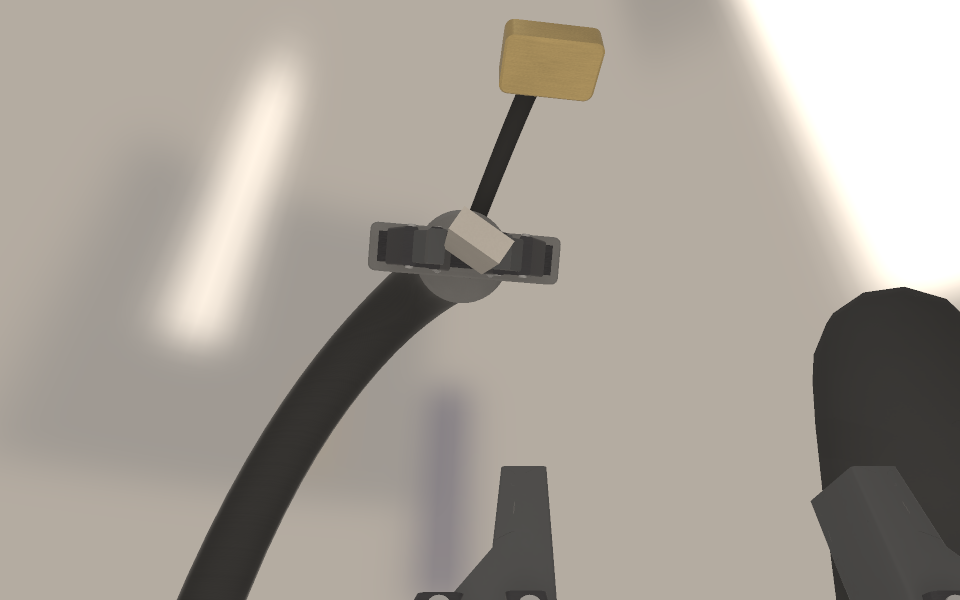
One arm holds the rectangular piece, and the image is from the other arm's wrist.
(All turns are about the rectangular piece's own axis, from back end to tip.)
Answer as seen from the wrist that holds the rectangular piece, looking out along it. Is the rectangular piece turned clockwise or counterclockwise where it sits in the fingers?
Counterclockwise
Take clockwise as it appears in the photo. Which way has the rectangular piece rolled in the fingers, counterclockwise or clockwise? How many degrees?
Clockwise, 30 degrees
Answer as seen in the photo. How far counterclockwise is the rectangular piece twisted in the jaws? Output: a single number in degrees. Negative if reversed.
-30
